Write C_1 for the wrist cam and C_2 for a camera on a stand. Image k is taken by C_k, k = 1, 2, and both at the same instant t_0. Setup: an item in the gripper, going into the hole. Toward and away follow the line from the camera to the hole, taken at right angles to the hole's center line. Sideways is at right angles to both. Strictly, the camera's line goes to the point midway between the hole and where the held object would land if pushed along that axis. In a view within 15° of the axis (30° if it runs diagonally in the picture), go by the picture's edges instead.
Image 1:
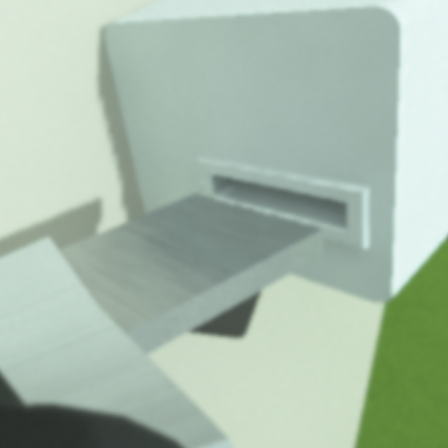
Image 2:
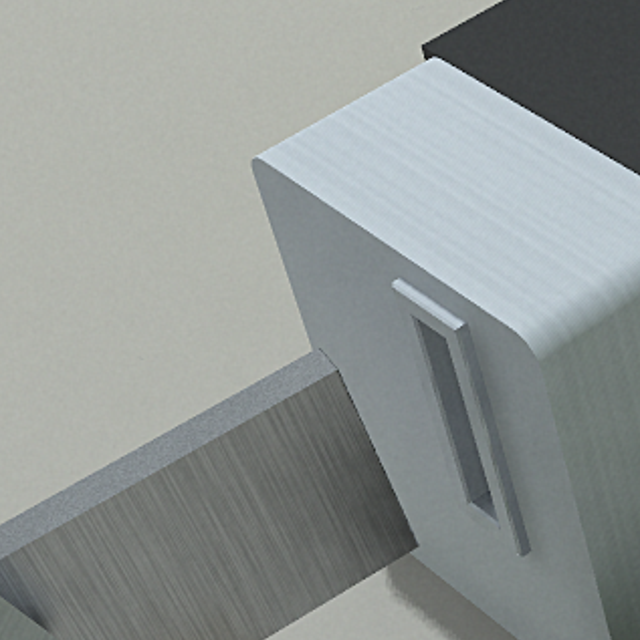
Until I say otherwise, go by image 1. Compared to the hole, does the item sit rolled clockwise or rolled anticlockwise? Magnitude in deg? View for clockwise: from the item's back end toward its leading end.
Anticlockwise, 1.9 degrees
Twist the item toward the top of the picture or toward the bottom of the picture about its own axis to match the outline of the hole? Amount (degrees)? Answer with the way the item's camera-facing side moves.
Down, 1.9 degrees
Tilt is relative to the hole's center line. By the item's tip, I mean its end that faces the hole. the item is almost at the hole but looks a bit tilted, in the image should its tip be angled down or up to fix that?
its tip should be angled up.
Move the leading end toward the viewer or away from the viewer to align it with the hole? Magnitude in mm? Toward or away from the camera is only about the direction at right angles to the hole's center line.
Away, 3.9 mm
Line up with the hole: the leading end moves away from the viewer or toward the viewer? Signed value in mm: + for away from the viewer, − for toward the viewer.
3.9
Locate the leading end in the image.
(252, 220)
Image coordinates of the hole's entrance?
(271, 199)
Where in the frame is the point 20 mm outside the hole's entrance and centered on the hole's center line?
(222, 240)
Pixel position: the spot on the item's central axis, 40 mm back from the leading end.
(120, 283)
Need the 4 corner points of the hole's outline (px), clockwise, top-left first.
(210, 174), (345, 203), (346, 230), (213, 196)
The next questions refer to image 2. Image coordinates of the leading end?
(371, 449)
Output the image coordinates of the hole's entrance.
(457, 424)
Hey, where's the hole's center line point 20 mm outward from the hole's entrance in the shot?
(342, 501)
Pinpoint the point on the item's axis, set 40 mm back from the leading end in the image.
(108, 601)
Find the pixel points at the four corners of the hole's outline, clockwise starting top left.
(413, 317), (444, 339), (498, 526), (469, 503)
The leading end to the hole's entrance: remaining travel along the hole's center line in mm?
12.7 mm
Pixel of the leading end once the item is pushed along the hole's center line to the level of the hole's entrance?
(443, 401)
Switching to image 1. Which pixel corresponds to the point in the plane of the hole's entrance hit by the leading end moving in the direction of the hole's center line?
(283, 195)
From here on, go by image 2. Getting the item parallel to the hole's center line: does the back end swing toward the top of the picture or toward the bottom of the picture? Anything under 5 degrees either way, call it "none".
none
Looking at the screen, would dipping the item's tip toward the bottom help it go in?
No
